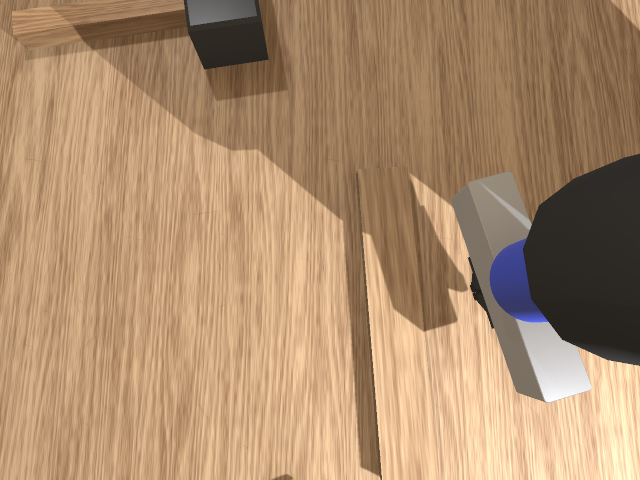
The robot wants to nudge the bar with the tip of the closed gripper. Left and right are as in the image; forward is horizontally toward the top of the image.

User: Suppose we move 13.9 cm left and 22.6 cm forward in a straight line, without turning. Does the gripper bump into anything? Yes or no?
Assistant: Yes
